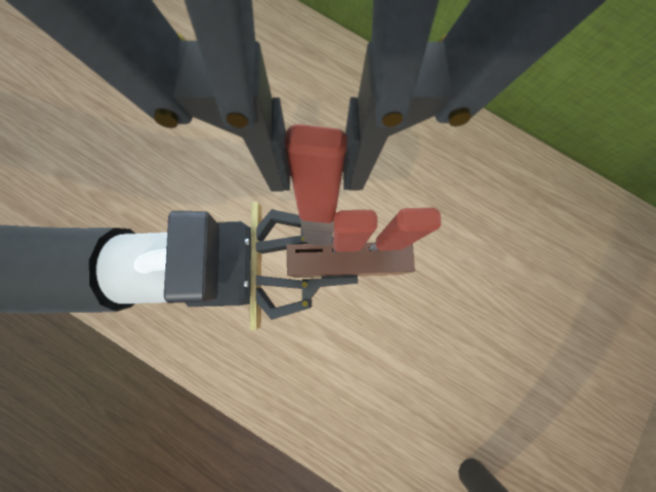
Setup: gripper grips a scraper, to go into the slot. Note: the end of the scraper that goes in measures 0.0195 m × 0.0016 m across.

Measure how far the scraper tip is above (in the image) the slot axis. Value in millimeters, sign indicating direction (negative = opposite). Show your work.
Leading end at (318, 244), slot at (309, 250)
Gap along the axis ≈ 2.0 mm
Pushed straight in, it lands at (318, 244)
Its miss has a component of 5.8 px up in the image
Scale that way ≈ 1.3 px/mm
Offset = 5.8 / 1.3 = 4.5 mm
Final answer: +4.5
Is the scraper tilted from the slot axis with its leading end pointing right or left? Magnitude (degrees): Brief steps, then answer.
Leading end at (318, 244)
50 mm back along its center line: (317, 223)
If it were straight, that would be at (314, 231)
The difference has a component of 3.6 px right
At about 1.71 px/mm, that's 3.6 / 1.71 = 2.1 mm
Its rear end leans asin(2.1 / 50) = 2° that way, so its leading end points left
Final answer: Left, 2°
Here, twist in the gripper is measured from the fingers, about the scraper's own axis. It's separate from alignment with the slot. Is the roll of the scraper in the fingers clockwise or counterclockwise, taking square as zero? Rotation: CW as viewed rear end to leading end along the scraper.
Clockwise
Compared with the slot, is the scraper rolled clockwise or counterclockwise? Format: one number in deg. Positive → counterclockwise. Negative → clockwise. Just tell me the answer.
-8
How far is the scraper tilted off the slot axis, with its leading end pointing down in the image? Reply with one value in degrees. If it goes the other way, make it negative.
+5
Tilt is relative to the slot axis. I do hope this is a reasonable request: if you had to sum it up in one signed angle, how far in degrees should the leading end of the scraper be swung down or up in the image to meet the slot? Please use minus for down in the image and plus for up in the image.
+5°
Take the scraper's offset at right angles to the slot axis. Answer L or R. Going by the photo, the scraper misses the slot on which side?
R
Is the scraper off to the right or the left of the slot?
It's off to the right.
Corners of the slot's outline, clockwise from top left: (295, 249), (322, 248), (322, 252), (295, 253)
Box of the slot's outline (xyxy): [295, 248, 322, 253]
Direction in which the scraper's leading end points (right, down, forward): [-0.03, 0.24, 0.97]
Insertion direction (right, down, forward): [0.01, 0.15, 0.99]
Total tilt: 6°
